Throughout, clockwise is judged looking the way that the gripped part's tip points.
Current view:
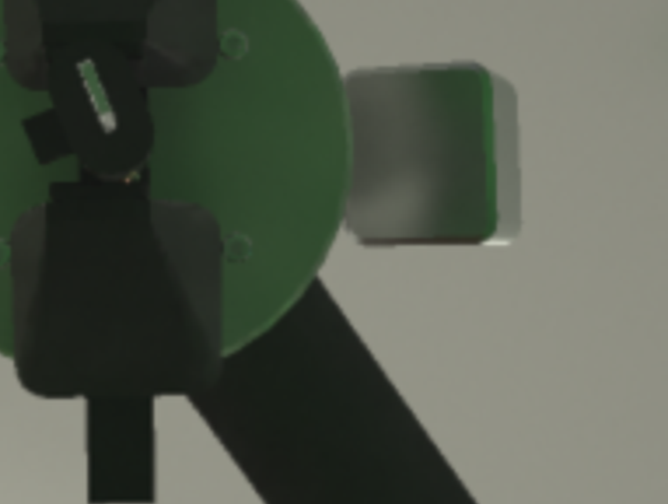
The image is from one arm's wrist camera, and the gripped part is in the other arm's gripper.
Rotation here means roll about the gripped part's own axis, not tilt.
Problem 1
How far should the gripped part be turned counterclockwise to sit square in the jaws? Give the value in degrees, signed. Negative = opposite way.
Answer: 21
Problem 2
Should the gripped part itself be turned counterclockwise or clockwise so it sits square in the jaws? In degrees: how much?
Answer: 21° counterclockwise
